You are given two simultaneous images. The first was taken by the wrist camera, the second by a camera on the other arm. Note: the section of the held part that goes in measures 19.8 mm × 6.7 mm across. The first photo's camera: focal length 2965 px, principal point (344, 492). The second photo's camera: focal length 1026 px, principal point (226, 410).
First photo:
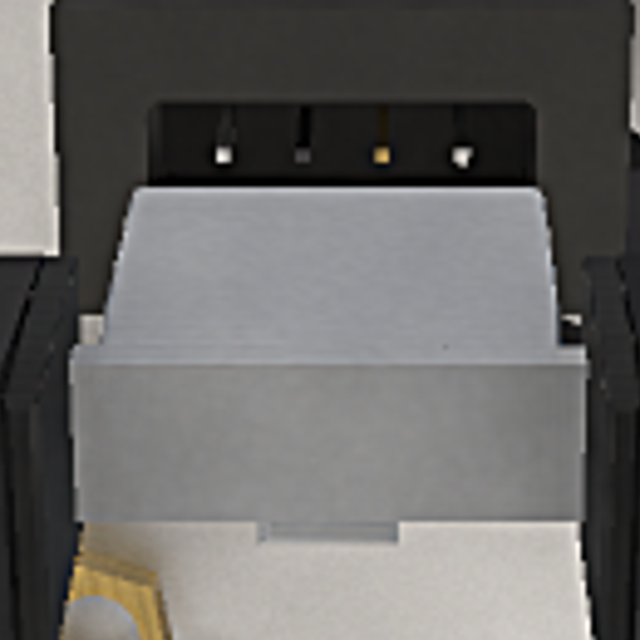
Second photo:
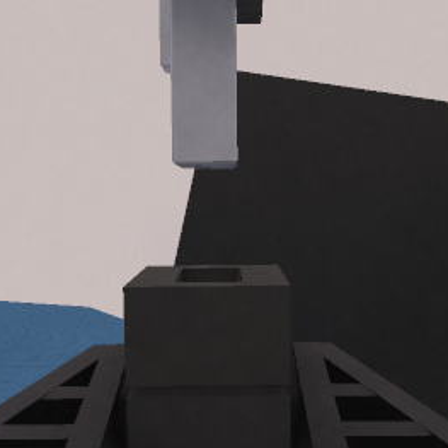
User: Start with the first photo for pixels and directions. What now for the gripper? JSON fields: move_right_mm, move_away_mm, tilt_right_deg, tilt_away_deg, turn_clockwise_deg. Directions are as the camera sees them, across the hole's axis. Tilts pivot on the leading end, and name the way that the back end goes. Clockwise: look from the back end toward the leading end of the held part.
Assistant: {"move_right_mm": 0.0, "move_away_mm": -0.1, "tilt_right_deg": 0, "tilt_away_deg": 0, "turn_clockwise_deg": 0}
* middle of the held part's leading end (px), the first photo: (338, 250)
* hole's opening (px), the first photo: (341, 166)
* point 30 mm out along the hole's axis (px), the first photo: (330, 396)
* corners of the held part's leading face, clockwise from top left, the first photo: (131, 185), (543, 185), (540, 315), (136, 314)
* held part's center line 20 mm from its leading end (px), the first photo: (329, 417)
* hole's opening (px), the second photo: (209, 274)
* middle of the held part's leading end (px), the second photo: (206, 166)
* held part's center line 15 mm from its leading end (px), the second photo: (205, 24)
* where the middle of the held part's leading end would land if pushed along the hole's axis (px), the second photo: (208, 274)
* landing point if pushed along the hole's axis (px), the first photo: (341, 169)
